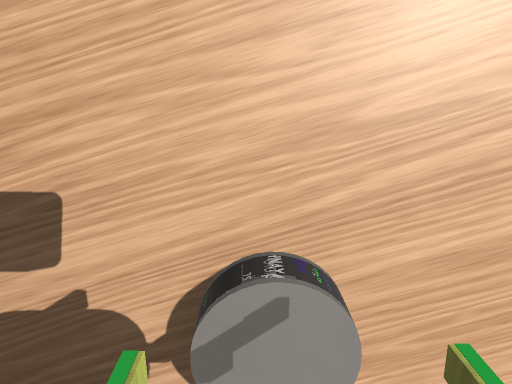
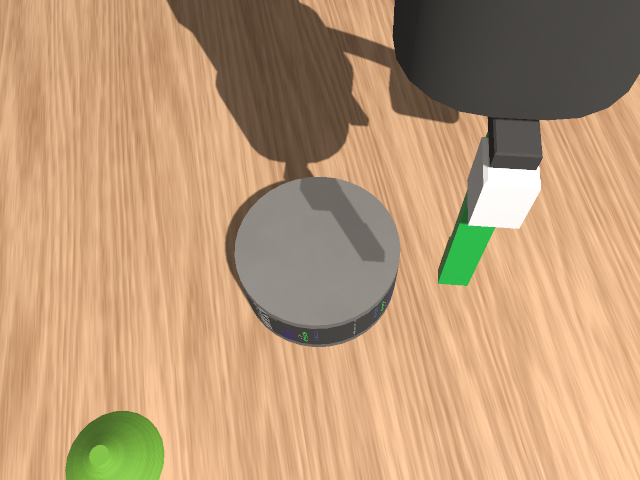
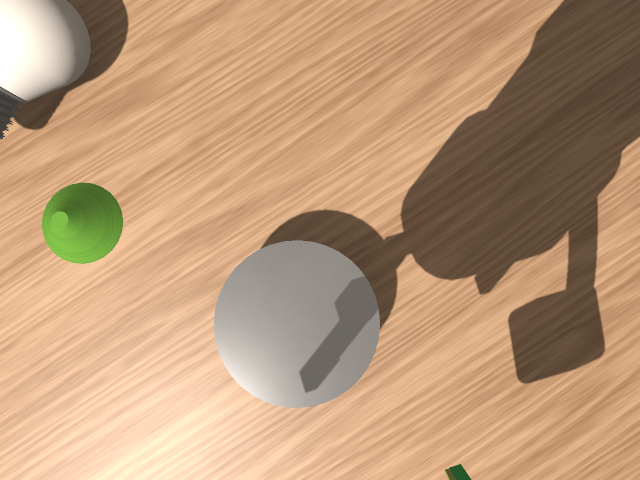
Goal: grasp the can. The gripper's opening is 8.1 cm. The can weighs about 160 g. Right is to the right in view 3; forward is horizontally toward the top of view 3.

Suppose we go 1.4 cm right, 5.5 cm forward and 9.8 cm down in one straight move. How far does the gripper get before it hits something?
About 8.3 cm
